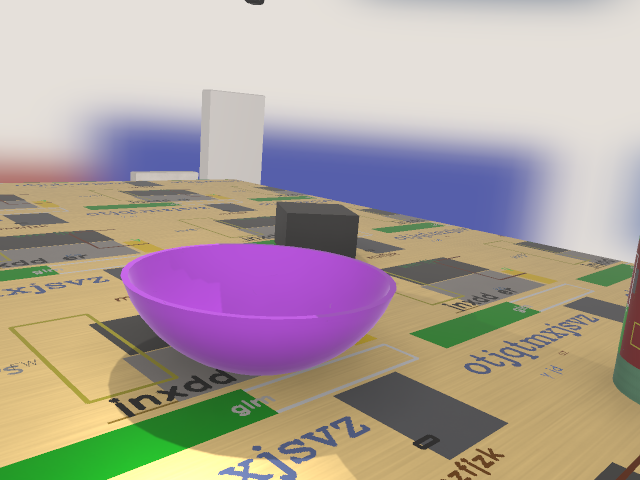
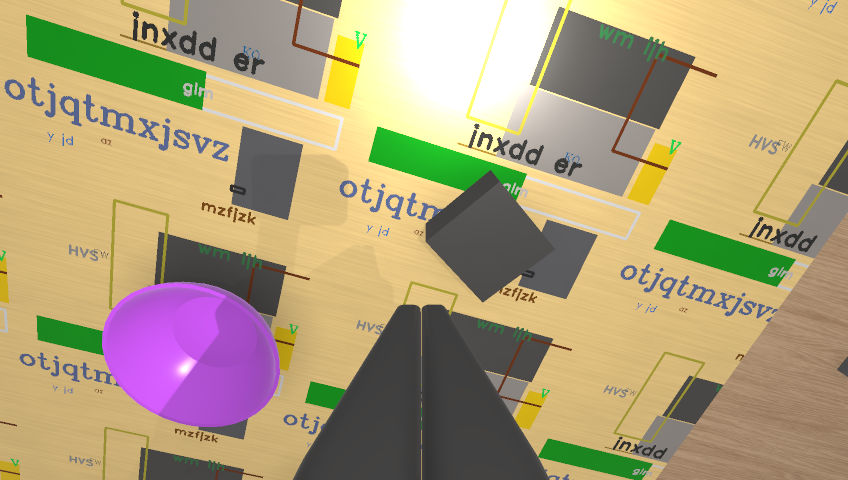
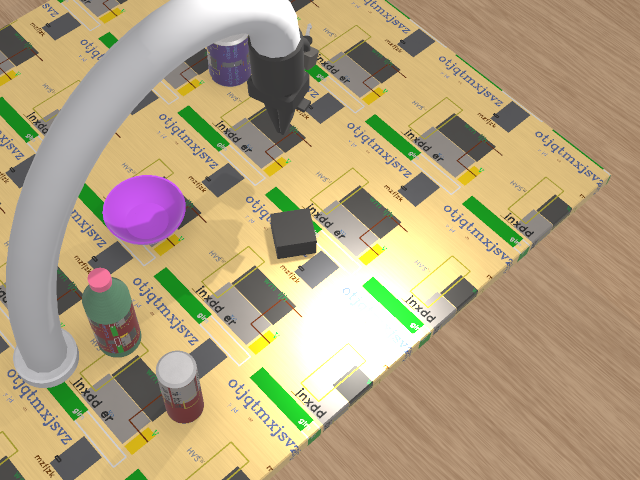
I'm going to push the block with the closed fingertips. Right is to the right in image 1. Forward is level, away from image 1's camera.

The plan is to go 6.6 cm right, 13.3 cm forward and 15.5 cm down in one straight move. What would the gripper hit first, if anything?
Nothing
